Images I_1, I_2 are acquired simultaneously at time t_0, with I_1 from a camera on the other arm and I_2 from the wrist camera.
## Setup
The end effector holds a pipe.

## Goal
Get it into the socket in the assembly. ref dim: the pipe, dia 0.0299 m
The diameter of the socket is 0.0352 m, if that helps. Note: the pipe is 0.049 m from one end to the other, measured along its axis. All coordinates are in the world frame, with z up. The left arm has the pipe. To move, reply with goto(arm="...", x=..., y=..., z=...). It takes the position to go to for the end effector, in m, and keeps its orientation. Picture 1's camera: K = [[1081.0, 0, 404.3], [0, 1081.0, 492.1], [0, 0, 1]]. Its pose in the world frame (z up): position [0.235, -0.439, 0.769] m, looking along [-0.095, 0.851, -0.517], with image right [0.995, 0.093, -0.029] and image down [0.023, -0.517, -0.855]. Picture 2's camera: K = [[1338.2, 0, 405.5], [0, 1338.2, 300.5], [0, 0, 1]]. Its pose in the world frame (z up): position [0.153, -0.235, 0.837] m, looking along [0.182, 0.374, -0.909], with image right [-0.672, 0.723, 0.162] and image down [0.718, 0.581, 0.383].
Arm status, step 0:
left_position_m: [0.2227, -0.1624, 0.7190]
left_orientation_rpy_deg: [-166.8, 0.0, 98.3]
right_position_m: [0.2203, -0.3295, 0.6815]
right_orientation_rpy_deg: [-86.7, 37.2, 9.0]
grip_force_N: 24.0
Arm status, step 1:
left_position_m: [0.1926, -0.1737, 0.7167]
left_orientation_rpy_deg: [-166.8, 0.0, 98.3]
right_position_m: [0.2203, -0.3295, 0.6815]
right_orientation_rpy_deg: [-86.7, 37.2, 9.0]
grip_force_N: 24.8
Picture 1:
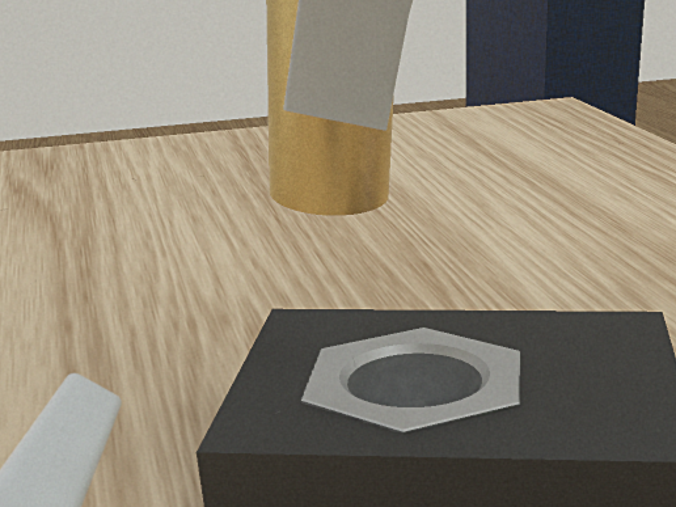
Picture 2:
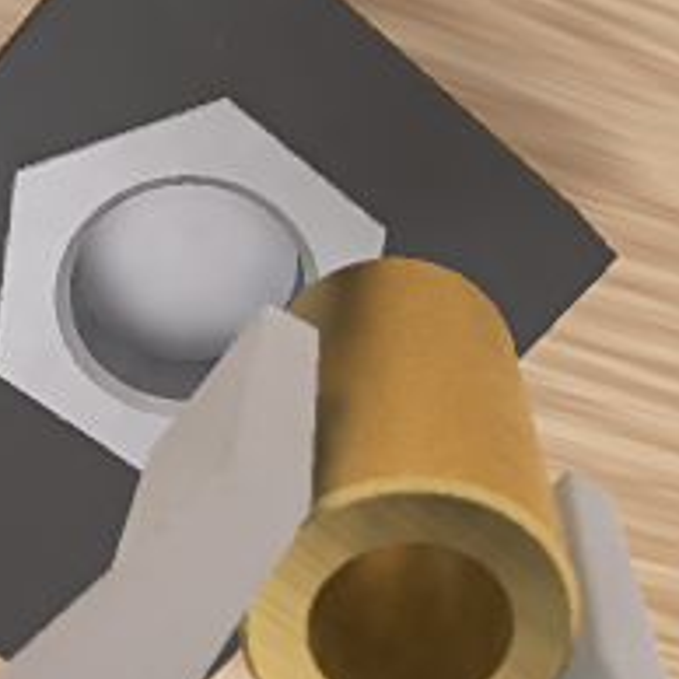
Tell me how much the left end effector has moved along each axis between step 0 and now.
[-0.0301, -0.0113, -0.0023]

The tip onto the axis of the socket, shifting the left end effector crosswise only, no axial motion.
goto(arm="left", x=0.2140, y=-0.1862, z=0.7167)
